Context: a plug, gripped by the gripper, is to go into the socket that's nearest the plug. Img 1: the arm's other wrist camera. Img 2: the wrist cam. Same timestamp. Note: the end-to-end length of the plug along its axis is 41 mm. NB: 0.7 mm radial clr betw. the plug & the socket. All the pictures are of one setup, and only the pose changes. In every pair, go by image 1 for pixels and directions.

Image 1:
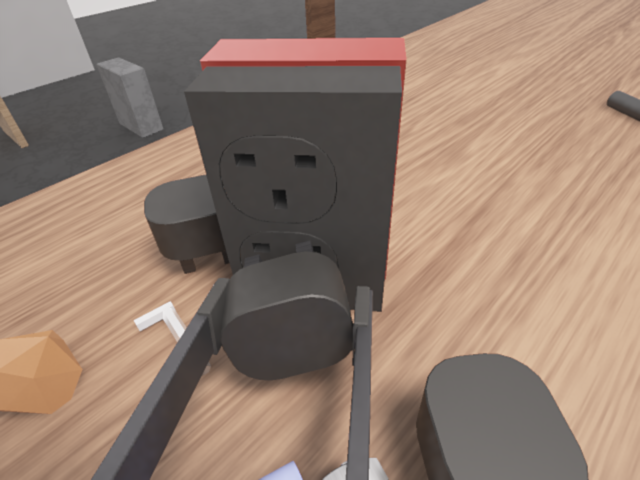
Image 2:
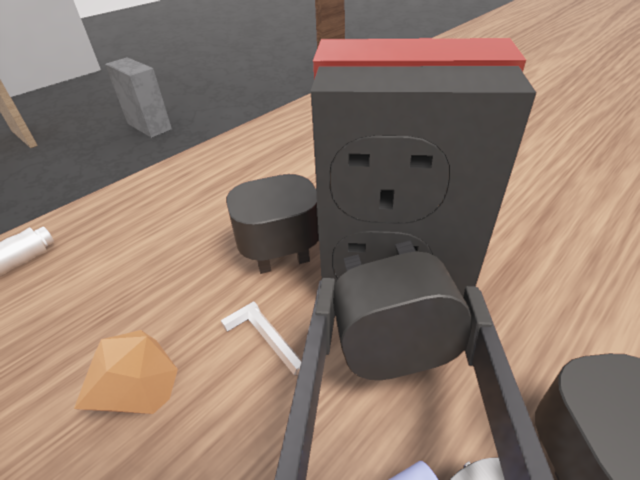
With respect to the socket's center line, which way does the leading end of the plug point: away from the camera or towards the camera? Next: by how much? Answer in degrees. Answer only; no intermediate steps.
Away, 10 deg
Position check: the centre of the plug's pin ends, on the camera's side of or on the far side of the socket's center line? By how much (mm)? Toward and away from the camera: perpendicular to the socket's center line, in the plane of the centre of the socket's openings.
Camera's side, 2 mm
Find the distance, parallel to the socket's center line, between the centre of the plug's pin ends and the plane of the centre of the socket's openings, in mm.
5 mm

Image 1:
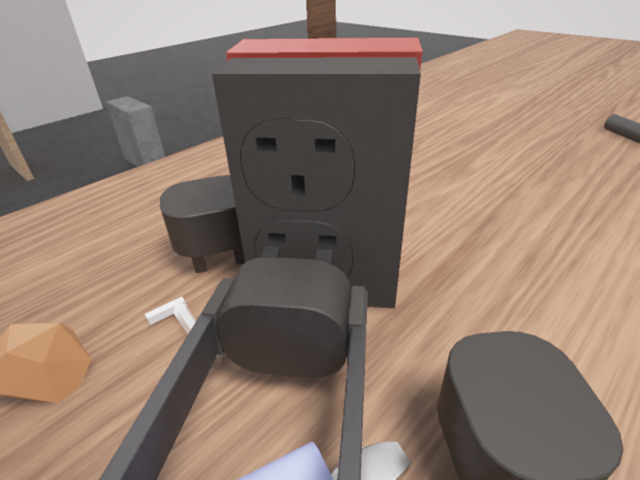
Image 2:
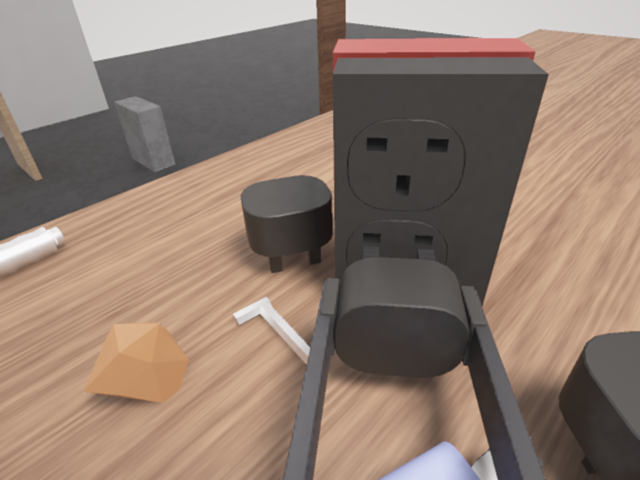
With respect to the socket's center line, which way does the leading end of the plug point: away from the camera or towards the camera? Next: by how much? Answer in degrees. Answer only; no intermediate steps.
0 deg
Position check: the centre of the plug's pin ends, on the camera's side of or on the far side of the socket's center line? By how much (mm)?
0 mm
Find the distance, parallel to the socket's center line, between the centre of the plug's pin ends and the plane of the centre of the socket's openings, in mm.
8 mm

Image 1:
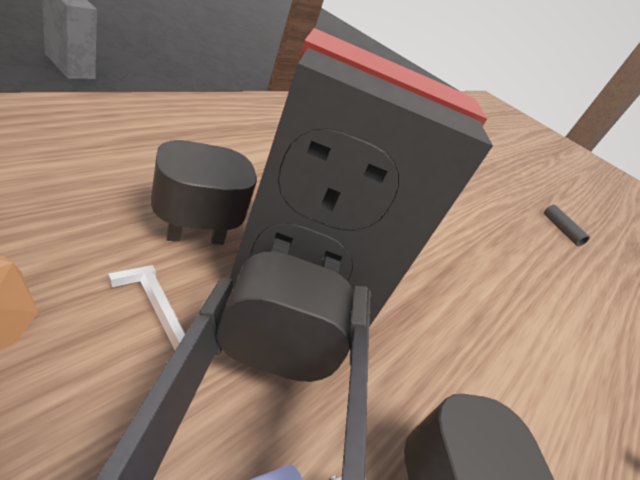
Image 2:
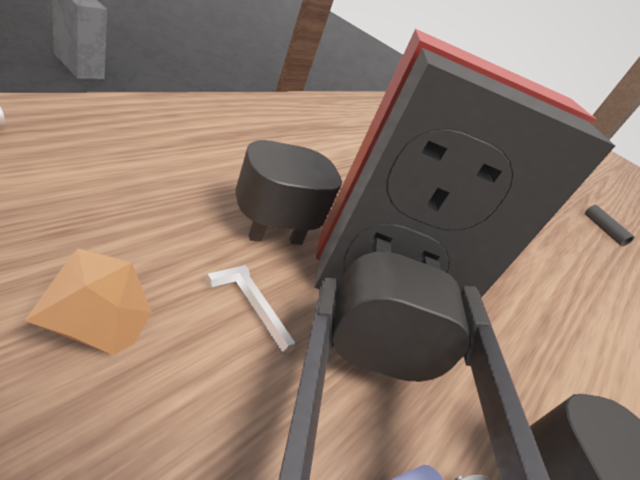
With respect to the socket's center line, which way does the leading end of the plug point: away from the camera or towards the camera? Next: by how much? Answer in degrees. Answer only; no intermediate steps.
0 deg
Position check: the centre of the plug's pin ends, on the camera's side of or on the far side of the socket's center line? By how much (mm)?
0 mm
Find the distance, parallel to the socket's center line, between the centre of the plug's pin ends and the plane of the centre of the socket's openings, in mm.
2 mm

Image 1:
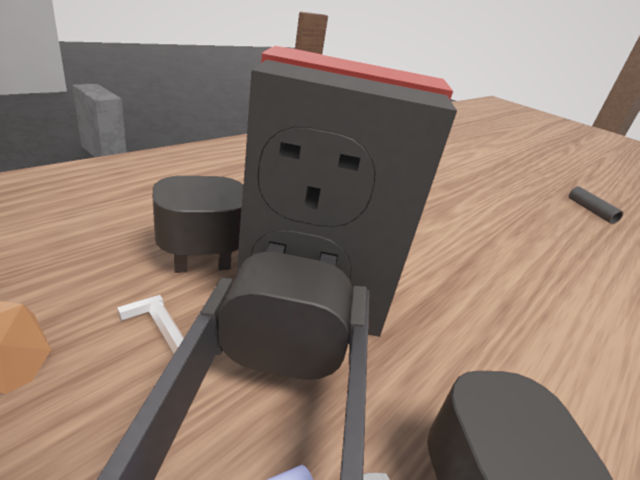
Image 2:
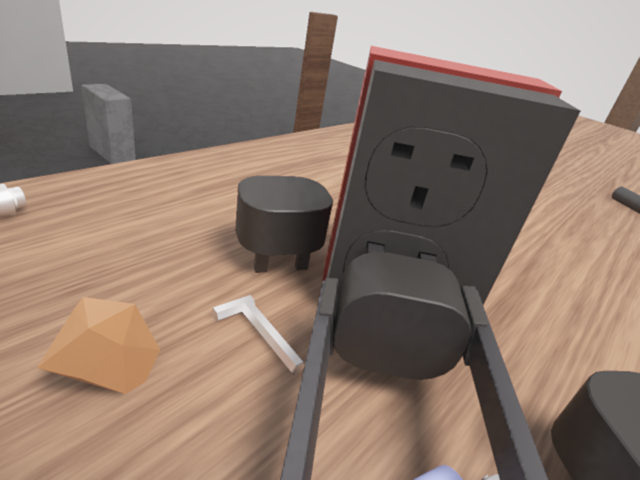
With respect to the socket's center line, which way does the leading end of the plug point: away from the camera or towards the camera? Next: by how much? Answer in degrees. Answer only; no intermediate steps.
0 deg
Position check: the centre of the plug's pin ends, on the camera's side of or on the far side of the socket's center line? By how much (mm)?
0 mm
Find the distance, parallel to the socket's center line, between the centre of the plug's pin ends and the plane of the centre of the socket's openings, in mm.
0 mm
